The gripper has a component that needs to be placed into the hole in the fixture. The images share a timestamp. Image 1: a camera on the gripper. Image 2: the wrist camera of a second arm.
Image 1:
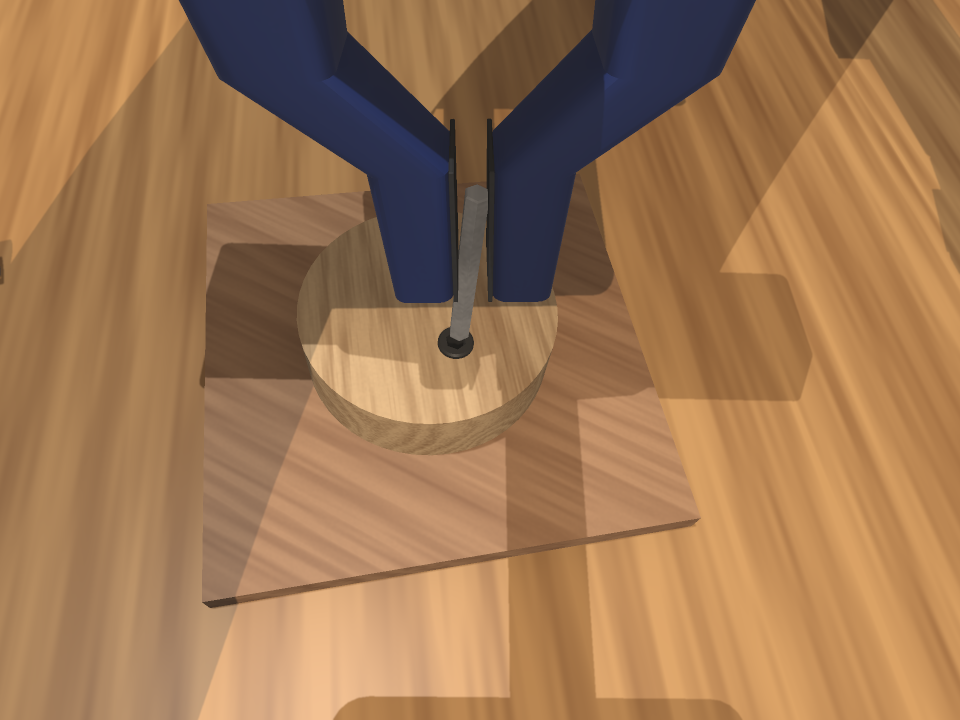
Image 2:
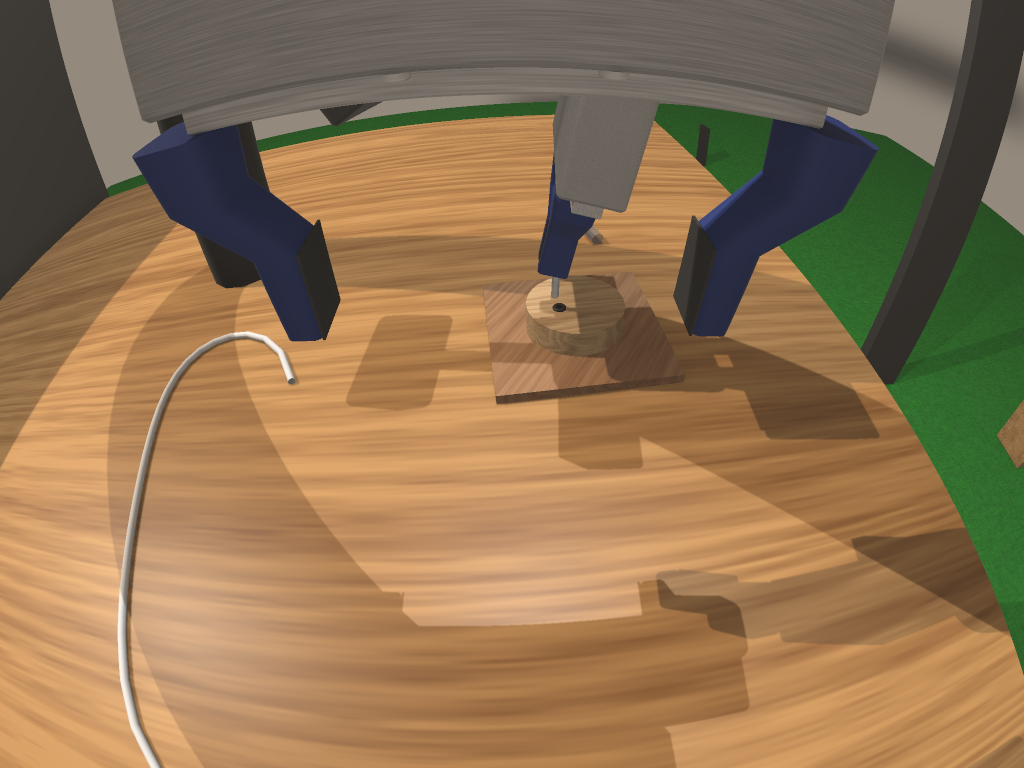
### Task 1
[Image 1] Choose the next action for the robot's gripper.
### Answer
Tilt the component's tail end 2 deg nearer to the camera, pivoting on its leading end. Turn it 10 deg anticlockwise, as seen from its tail end. Shift the component 2.5 mm further from the camera. Then push it straight in.
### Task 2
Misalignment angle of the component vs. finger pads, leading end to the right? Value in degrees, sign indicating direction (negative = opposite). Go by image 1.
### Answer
-6
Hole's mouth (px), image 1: [455, 340]
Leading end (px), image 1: [459, 333]
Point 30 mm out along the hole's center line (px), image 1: [463, 245]
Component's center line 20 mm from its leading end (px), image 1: [467, 265]
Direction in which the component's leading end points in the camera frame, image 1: [-0.10, 0.53, 0.84]
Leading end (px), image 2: [554, 296]
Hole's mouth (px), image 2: [559, 306]
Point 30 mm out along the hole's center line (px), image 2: [560, 259]
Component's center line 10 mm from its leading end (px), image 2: [555, 281]
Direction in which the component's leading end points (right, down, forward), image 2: [0.01, 0.68, 0.73]
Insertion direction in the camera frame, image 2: [0.05, 0.70, 0.71]
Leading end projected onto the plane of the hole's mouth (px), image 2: [554, 306]
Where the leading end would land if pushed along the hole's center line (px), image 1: [457, 351]
